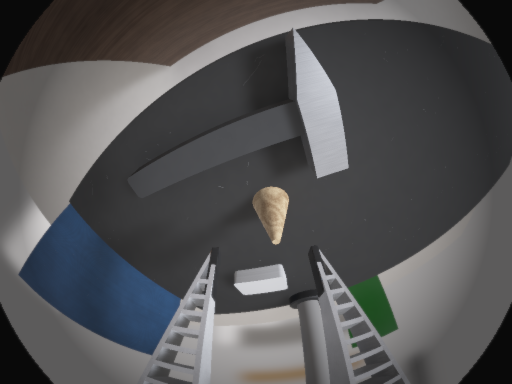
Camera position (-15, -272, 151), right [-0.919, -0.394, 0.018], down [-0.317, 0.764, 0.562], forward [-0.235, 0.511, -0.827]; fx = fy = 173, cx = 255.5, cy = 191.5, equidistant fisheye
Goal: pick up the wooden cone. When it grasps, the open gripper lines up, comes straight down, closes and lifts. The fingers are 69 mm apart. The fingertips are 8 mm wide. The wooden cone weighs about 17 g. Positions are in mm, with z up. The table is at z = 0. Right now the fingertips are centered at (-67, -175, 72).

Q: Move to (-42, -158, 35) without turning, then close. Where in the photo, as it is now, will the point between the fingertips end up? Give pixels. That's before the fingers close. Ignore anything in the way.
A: (231, 223)

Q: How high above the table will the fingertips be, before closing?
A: 35 mm

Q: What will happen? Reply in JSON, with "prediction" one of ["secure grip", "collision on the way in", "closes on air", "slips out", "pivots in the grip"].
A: {"prediction": "collision on the way in"}

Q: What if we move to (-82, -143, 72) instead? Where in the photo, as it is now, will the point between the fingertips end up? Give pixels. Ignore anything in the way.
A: (265, 274)

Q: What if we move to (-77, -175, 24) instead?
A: (272, 214)

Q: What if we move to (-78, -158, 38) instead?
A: (266, 236)

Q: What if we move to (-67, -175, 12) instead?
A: (262, 203)

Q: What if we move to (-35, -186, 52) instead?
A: (233, 214)

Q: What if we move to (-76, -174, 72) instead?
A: (276, 255)

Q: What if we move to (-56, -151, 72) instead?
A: (242, 265)
